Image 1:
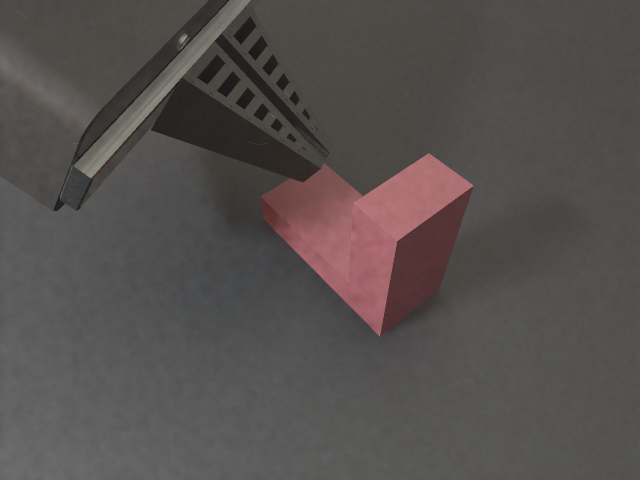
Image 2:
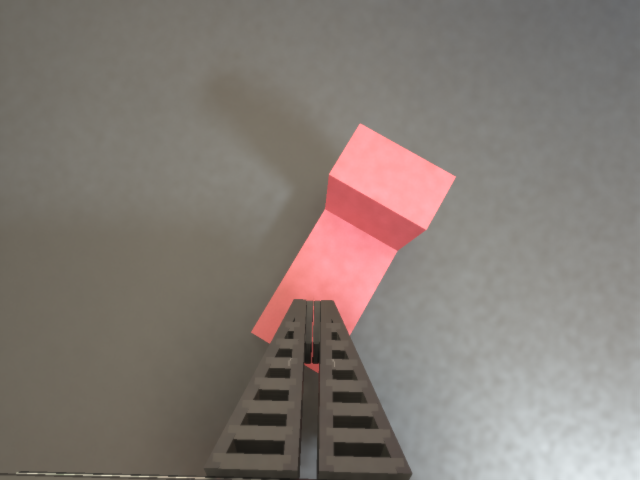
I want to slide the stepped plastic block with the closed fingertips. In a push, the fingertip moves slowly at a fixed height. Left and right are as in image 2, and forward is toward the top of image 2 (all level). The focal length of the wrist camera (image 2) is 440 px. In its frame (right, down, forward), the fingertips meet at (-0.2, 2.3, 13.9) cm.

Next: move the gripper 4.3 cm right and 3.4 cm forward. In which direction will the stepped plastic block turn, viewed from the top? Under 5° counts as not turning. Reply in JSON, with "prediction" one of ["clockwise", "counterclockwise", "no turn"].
{"prediction": "counterclockwise"}
